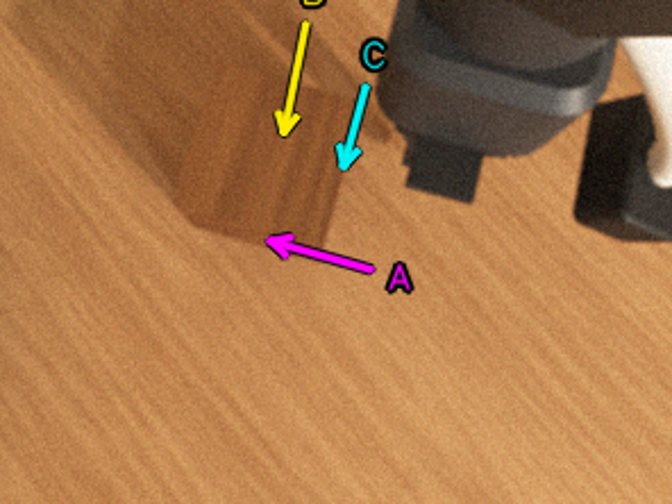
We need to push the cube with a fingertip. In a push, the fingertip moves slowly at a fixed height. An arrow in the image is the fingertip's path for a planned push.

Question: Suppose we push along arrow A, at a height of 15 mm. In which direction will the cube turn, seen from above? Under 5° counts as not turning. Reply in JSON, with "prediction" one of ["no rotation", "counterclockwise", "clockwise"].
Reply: {"prediction": "clockwise"}
